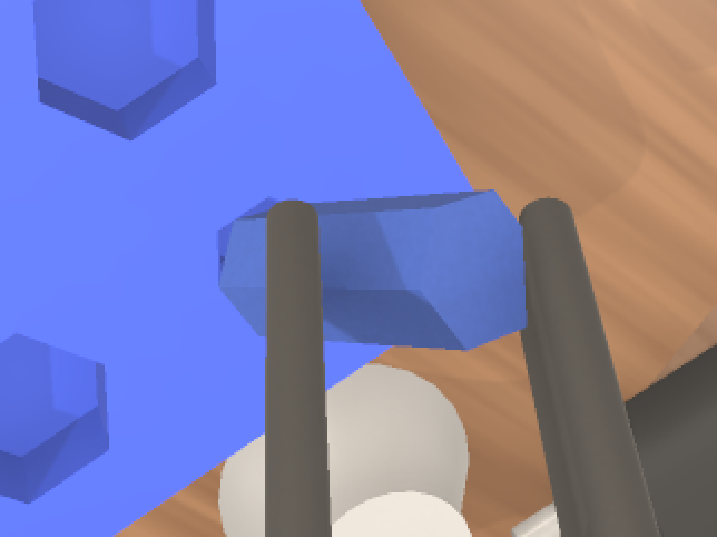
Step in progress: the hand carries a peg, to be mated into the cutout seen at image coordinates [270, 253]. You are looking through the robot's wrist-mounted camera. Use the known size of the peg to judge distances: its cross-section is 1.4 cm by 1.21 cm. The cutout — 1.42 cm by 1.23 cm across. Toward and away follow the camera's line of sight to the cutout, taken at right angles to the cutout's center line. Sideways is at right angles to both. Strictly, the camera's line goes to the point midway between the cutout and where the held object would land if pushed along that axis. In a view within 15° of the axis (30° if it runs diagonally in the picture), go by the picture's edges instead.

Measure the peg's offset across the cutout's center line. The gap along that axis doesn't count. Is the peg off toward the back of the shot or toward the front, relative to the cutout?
Toward the front
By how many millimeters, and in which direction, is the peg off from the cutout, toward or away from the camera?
12.6 mm toward the camera
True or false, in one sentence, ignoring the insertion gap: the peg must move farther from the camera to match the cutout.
True, it must move farther from the camera.
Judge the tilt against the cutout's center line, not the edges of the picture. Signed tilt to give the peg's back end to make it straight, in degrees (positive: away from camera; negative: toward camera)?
+12.3°
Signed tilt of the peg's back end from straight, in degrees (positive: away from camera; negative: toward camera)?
-12.3°
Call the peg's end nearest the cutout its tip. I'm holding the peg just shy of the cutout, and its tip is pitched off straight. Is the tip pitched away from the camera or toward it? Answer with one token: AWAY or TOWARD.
AWAY
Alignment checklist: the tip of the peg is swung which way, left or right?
left
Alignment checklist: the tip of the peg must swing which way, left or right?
right
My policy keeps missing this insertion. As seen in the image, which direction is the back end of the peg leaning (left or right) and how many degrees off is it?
Right, 29.2 degrees
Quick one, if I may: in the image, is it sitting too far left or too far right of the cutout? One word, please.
left
